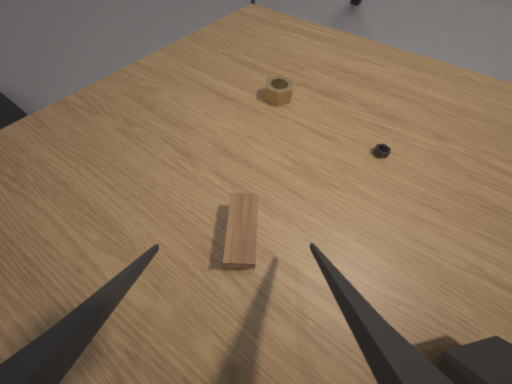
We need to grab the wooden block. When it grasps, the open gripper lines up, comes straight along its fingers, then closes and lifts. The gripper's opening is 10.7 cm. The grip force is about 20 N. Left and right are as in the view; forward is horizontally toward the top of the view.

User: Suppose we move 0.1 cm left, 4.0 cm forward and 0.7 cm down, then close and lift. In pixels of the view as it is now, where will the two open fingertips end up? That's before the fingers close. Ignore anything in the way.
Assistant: (172, 200) and (299, 200)

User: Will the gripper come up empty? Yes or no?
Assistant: Yes
